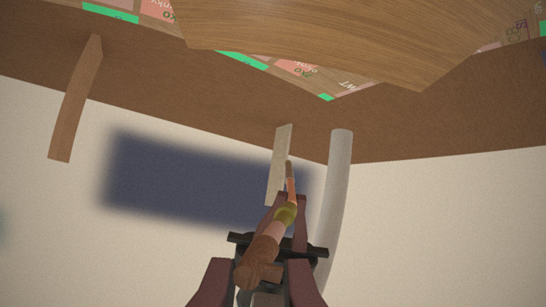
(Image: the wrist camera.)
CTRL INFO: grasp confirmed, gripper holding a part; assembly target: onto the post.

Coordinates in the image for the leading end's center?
[288, 210]

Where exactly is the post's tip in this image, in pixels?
[292, 204]

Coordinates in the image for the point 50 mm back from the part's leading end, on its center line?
[278, 226]

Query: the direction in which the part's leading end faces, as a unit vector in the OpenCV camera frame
[0.19, 0.02, 0.98]

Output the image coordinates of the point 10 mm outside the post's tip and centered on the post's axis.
[292, 209]

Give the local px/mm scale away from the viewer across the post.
1.0

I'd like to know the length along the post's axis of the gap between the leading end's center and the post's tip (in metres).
0.0127 m

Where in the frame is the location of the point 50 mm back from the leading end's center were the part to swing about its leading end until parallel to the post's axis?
[290, 244]

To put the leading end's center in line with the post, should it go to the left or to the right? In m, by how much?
right, 0.0037 m

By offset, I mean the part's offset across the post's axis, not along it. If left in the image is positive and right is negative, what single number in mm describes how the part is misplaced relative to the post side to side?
+3.7 mm

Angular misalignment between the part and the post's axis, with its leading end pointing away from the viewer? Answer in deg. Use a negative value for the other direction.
14

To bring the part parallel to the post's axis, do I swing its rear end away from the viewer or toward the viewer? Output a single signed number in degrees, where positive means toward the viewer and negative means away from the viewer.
-14

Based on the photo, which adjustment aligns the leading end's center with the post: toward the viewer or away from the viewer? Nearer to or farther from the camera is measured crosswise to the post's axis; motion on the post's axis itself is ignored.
away

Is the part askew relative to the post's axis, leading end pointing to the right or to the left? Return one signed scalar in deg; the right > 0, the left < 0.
8

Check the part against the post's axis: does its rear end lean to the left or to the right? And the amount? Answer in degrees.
left, 8 degrees
